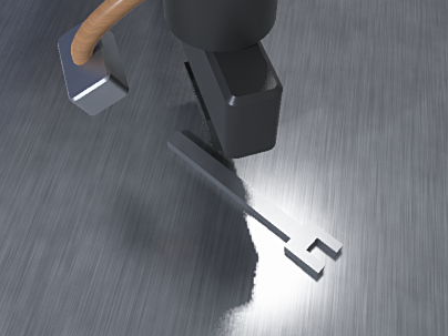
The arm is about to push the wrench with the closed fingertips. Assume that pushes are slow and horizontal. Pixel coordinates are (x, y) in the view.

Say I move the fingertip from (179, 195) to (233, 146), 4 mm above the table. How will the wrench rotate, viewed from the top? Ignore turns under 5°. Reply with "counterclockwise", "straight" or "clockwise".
clockwise
